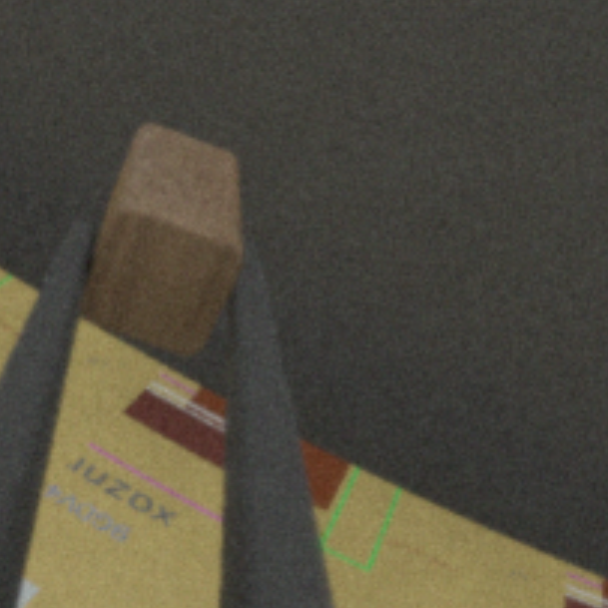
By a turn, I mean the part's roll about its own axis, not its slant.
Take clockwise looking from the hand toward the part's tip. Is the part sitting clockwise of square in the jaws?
Yes

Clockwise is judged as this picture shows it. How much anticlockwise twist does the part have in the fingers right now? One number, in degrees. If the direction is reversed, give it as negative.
-16

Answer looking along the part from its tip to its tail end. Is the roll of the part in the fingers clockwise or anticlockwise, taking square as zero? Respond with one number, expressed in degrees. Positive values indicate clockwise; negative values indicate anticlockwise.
-16
